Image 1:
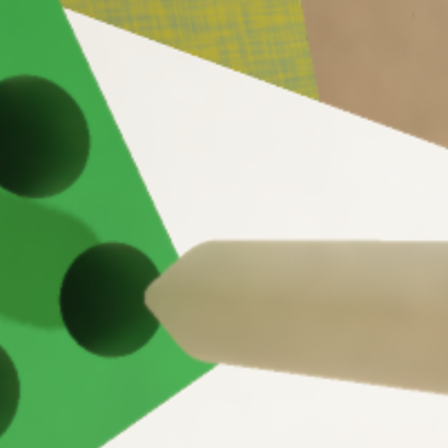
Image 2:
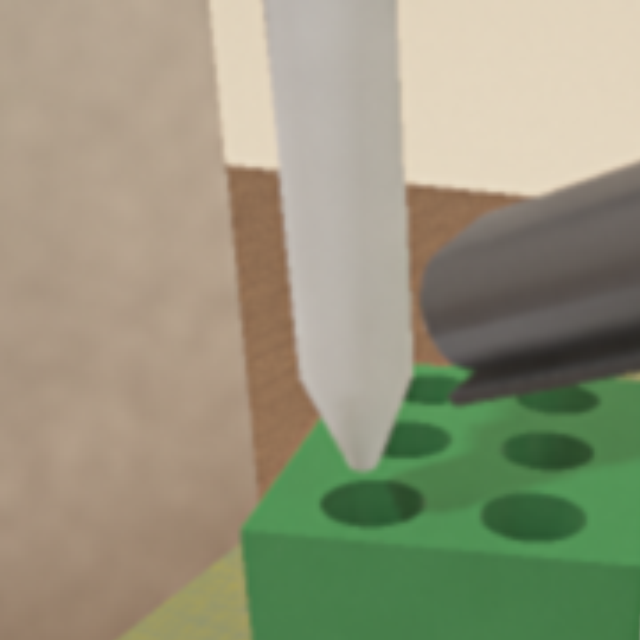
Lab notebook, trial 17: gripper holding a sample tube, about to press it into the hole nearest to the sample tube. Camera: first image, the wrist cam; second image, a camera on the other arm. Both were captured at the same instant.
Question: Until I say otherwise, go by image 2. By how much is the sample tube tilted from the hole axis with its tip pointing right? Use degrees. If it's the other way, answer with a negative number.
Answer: 1.8

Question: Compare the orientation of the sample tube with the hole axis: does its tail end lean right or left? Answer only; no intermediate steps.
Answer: Left

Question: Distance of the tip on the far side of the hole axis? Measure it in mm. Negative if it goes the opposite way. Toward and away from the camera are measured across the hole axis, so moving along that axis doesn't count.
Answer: -2.9

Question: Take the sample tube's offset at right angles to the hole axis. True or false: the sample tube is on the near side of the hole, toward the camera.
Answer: True
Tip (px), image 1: [157, 297]
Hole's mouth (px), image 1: [114, 299]
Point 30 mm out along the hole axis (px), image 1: [200, 302]
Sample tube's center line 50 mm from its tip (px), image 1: [329, 309]
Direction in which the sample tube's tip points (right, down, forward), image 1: [-0.73, -0.04, 0.69]
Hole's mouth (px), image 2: [373, 502]
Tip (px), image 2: [363, 464]
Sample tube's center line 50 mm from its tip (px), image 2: [345, 211]
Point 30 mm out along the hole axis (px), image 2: [368, 367]
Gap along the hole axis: 10.2 mm
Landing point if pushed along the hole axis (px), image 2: [365, 509]
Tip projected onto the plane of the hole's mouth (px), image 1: [129, 296]

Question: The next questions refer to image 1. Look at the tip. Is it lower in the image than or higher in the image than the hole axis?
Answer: Higher
